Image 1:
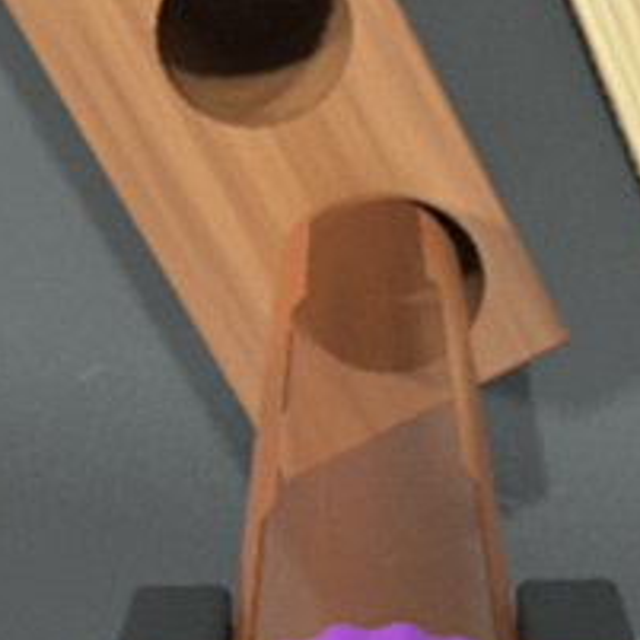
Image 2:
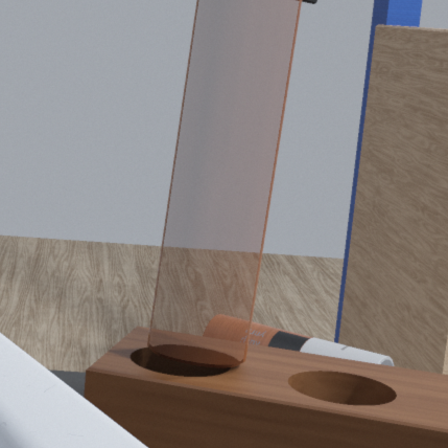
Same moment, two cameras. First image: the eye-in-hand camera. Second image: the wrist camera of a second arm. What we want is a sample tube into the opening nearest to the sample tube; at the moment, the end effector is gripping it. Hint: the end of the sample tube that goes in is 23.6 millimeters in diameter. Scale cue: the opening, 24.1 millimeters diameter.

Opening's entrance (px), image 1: [392, 287]
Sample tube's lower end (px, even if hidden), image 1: [367, 278]
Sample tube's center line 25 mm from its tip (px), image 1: [368, 355]
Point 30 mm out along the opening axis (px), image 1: [423, 379]
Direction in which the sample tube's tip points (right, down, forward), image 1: [0.02, -0.34, 0.94]
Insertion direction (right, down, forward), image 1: [-0.08, -0.33, 0.94]
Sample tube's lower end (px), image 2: [195, 355]
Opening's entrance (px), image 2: [180, 360]
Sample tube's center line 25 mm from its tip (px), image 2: [211, 252]
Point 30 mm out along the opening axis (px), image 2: [191, 237]
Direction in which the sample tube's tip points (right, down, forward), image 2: [-0.13, 0.98, 0.13]
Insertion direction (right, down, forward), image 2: [-0.06, 0.98, 0.20]
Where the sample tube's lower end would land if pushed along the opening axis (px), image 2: [195, 360]
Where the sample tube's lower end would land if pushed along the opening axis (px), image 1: [366, 275]

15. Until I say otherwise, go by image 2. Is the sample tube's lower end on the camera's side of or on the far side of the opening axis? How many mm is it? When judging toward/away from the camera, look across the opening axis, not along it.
Far side, 1.5 mm

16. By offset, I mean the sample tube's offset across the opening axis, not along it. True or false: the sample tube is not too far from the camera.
False

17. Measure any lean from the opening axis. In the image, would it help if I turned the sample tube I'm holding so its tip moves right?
Yes

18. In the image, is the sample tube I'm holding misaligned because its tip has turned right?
No

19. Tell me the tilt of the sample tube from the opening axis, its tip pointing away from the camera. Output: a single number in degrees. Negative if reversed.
-5

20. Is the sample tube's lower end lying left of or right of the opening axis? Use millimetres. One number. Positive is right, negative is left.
3.5

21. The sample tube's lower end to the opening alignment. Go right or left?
Left
